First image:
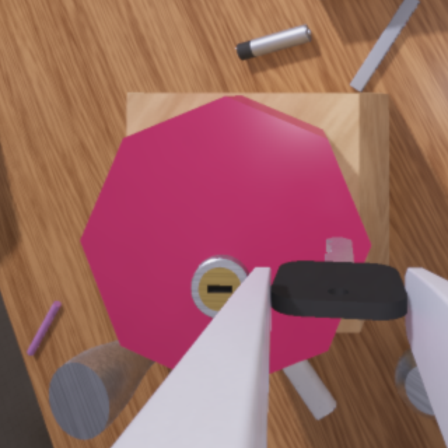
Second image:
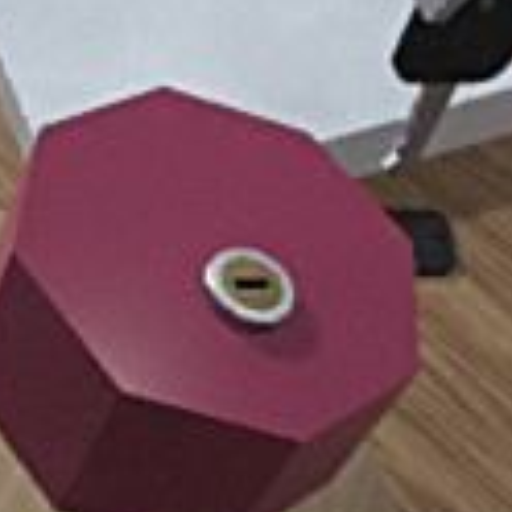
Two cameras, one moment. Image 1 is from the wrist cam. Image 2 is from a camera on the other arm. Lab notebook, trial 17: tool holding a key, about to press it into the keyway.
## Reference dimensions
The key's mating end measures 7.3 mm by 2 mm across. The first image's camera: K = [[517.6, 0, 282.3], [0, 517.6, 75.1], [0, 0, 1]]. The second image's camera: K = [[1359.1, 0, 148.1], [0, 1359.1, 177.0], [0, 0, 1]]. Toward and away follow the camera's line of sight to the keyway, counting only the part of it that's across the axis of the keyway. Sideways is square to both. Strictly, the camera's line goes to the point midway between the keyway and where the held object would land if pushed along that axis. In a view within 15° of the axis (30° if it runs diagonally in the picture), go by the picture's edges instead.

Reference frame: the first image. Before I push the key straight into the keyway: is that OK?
No. Tilt the key's back end 4° to the right and 2° away from the viewer, pivoting on its tip. Move the key 31.5 mm to the left and 23.7 mm away from the viewer. Then slide it straight in.
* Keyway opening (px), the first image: [220, 289]
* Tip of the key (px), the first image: [338, 240]
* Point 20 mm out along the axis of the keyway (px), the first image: [207, 317]
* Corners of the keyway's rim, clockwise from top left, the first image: [207, 284], [232, 285], [232, 293], [207, 293]
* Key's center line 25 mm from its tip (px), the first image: [338, 266]
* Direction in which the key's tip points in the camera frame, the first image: [0.11, 0.08, 0.99]
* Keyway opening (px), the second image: [252, 283]
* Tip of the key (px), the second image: [391, 175]
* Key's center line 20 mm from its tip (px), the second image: [428, 104]
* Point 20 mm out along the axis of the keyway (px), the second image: [292, 218]
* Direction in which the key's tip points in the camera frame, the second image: [-0.24, 0.69, 0.68]
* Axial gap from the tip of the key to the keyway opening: 11.5 mm
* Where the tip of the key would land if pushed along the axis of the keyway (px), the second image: [367, 210]
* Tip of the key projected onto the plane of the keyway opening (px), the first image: [335, 229]
